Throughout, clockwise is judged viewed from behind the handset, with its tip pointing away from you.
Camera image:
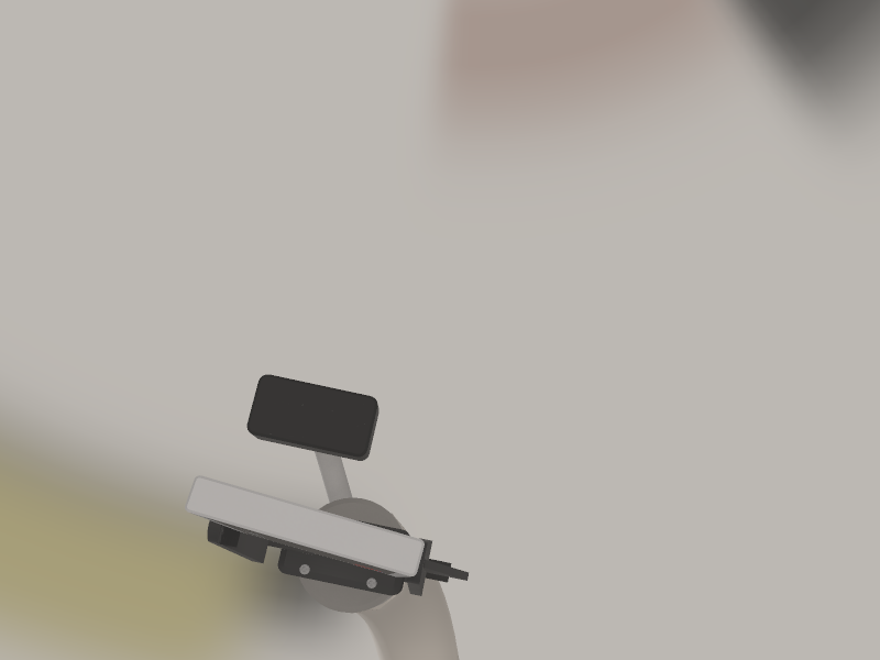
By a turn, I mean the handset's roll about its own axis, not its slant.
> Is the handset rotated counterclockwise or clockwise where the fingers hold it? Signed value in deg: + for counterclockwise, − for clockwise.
4
